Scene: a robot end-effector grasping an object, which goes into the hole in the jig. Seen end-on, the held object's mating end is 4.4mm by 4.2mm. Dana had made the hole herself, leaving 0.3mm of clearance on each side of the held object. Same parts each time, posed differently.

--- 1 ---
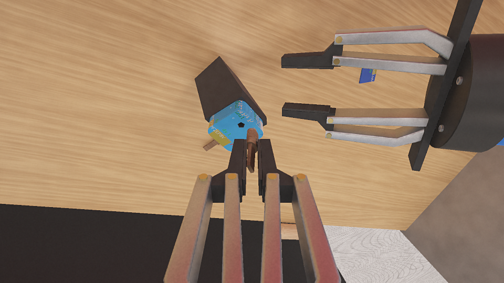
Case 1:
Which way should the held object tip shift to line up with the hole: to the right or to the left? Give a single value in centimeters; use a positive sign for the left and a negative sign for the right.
+0.90
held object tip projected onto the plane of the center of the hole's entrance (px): (253, 121)

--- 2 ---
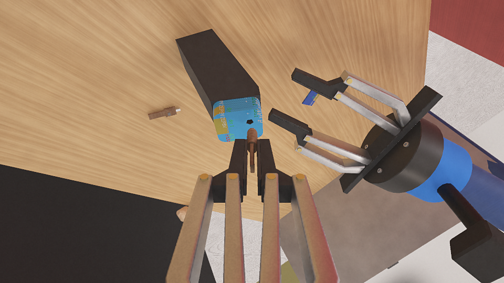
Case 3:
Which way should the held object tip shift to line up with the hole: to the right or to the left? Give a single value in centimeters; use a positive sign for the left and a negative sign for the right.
+0.09
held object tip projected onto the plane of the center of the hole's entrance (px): (250, 120)

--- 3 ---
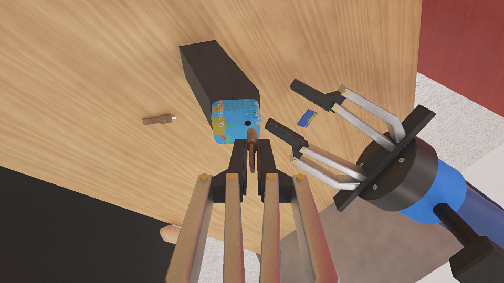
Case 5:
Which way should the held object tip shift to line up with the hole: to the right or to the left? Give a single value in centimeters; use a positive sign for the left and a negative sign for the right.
+0.25
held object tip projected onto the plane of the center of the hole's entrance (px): (251, 123)

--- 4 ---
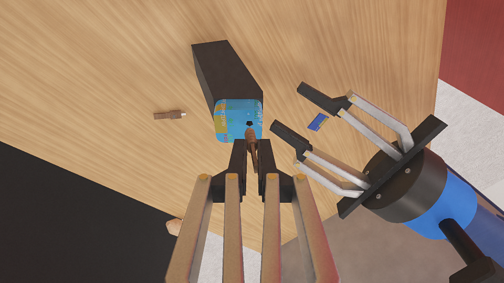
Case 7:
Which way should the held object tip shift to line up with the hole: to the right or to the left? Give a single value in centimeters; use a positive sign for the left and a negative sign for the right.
-0.05
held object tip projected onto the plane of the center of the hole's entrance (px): (248, 122)

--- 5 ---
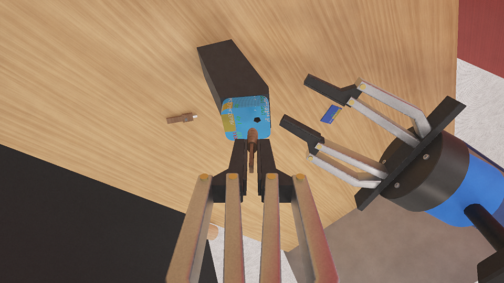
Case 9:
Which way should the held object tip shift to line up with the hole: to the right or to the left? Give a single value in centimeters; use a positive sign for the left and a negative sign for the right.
-0.32
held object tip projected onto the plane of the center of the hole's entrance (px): (252, 120)

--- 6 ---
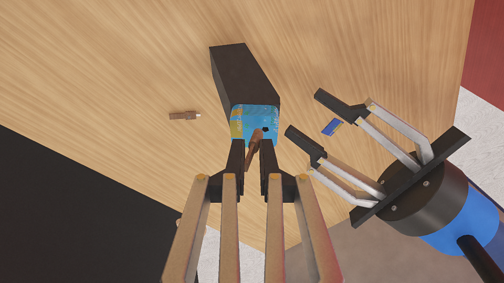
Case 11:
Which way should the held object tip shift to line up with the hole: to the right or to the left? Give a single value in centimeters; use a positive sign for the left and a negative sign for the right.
-0.38
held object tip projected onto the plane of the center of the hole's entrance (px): (260, 125)

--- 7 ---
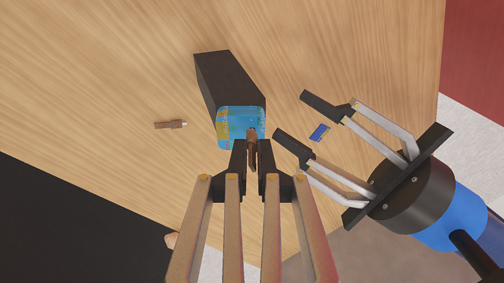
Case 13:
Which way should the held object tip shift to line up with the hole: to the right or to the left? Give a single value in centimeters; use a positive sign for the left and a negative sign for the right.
+0.01
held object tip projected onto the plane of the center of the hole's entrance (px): (252, 128)

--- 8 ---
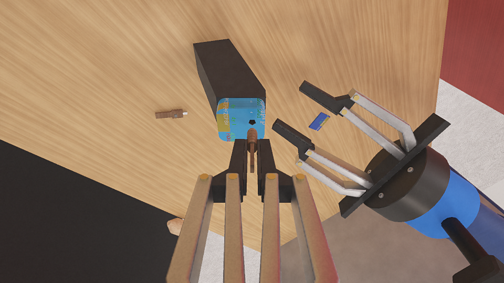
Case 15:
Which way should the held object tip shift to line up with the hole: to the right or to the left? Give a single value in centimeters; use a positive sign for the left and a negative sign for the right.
0.00
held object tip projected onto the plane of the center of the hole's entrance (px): (252, 122)
